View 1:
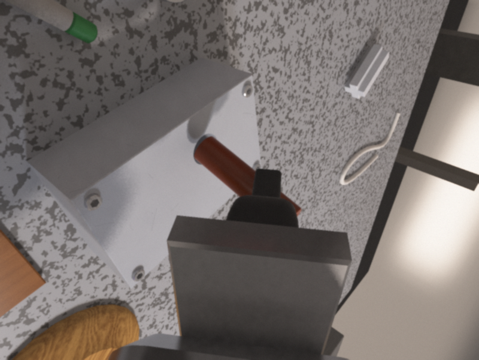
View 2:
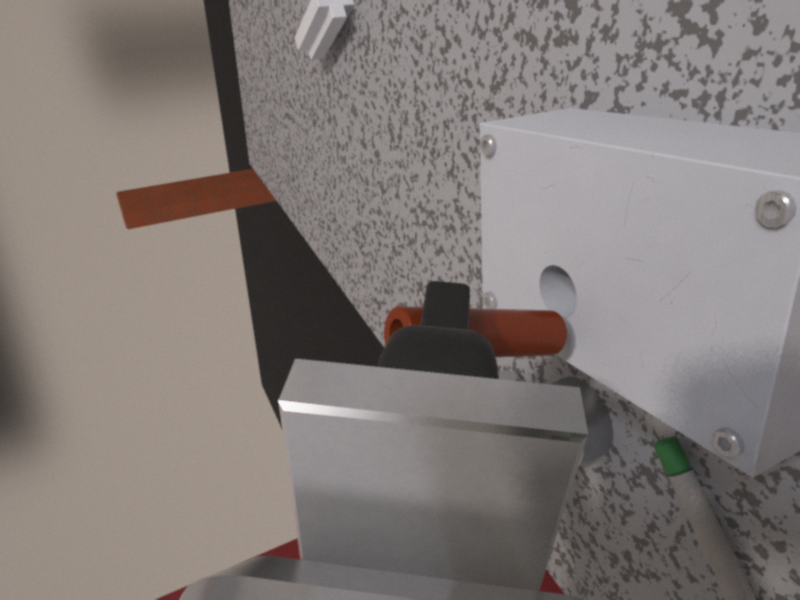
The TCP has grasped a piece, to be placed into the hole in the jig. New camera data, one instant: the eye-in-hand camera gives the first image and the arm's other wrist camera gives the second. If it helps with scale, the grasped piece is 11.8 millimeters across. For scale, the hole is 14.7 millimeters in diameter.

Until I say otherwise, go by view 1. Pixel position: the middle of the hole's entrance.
(205, 149)
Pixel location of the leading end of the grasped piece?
(204, 148)
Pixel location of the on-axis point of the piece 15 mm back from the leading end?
(231, 170)
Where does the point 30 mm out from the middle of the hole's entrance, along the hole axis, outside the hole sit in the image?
(258, 176)
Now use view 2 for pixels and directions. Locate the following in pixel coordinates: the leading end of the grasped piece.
(549, 332)
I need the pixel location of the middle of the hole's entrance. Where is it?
(557, 292)
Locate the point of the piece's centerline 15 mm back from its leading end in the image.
(505, 333)
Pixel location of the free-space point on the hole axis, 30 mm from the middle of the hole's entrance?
(461, 322)
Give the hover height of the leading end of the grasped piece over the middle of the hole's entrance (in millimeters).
7
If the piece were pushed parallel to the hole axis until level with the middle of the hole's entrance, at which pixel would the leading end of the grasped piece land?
(570, 325)
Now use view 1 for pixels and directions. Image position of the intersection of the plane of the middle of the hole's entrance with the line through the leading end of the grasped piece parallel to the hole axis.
(193, 142)
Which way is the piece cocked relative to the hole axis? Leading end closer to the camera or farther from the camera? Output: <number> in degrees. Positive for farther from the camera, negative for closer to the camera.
-14
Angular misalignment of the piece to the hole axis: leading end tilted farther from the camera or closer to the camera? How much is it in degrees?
14° closer
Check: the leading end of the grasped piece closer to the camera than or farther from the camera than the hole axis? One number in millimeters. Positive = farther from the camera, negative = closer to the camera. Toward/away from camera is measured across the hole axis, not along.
-9
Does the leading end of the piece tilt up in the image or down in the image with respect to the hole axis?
up
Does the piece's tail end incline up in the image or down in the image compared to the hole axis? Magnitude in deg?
12° down
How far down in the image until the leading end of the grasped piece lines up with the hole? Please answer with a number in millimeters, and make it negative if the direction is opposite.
0
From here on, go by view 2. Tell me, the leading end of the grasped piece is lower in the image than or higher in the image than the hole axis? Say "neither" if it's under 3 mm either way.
lower
